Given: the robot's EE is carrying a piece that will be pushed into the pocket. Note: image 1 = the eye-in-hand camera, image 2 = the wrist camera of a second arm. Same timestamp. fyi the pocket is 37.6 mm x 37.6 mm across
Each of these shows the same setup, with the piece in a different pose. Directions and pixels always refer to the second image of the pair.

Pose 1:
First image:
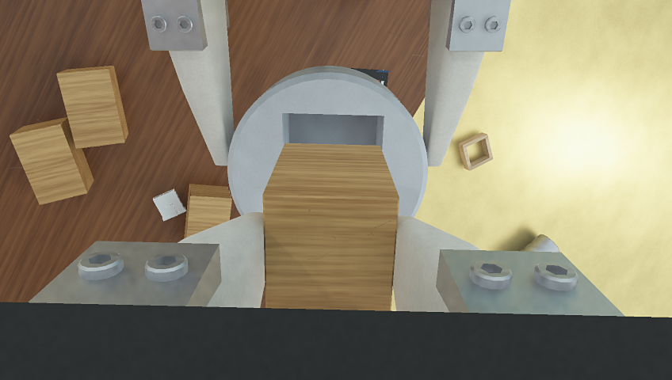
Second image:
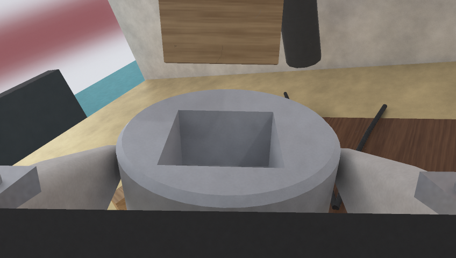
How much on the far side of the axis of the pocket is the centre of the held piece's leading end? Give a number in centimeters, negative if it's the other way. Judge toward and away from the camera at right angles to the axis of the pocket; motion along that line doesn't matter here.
0.00

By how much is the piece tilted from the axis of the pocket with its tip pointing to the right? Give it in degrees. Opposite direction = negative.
0

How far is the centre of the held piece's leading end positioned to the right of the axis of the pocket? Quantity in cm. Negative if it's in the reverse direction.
0.00

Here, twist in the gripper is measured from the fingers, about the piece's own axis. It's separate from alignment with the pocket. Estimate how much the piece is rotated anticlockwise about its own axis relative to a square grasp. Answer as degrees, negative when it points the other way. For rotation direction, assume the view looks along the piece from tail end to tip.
0

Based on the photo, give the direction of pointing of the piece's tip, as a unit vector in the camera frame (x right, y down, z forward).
[-0.01, 0.88, 0.48]

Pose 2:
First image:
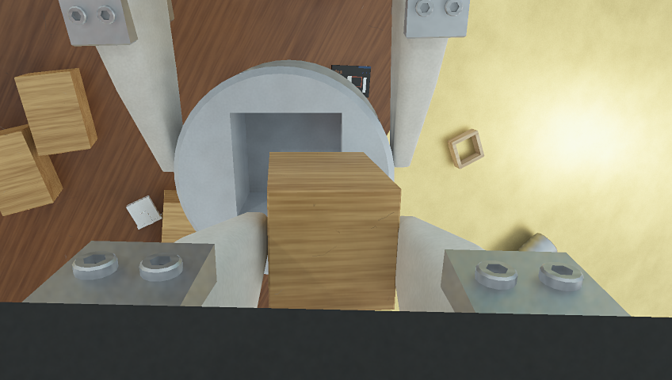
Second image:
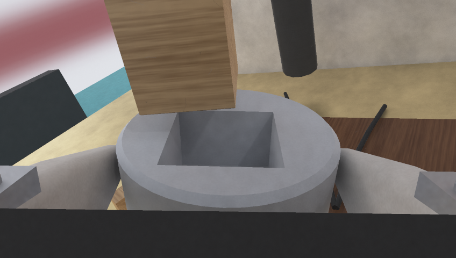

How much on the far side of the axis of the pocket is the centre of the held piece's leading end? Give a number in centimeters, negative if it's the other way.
0.71

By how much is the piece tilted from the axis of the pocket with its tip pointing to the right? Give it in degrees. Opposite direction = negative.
7

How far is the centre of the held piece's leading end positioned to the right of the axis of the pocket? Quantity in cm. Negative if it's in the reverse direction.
-0.98

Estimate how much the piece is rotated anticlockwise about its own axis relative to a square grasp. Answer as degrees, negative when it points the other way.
0

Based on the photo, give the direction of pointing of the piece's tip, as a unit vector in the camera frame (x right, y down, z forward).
[0.12, 0.83, 0.54]
